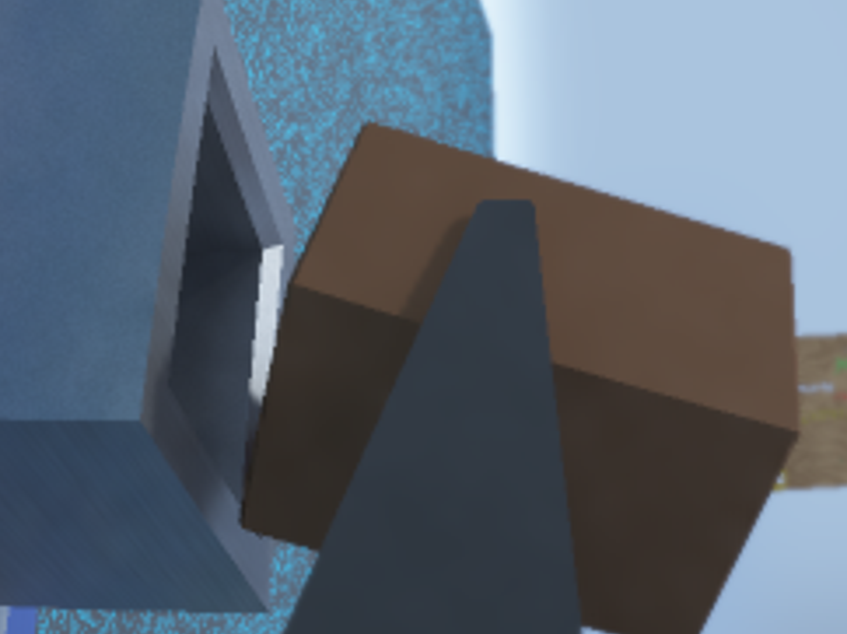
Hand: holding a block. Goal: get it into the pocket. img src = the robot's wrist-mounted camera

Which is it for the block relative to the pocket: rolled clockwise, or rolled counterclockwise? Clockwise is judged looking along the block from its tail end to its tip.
clockwise
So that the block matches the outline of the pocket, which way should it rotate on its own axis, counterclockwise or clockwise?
counterclockwise
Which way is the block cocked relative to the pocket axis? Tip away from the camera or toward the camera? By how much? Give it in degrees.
toward, 6°
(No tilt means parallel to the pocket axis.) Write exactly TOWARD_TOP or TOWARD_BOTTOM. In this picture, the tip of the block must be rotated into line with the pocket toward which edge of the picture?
TOWARD_BOTTOM
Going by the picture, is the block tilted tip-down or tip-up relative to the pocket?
tip-up
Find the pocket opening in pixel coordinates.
(234, 303)
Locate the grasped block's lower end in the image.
(299, 318)
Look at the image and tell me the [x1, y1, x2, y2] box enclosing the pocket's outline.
[175, 72, 278, 516]
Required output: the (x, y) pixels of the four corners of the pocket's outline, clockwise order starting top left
(216, 72), (278, 249), (257, 516), (175, 375)
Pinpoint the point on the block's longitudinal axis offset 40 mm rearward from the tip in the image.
(667, 427)
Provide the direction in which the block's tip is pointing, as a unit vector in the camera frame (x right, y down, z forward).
[-0.95, -0.29, -0.09]
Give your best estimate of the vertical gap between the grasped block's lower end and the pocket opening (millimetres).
8.2 mm
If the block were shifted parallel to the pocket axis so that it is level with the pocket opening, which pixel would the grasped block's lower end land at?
(223, 320)
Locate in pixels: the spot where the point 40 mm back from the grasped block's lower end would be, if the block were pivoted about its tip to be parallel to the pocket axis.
(685, 306)
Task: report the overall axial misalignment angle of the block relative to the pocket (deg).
19°
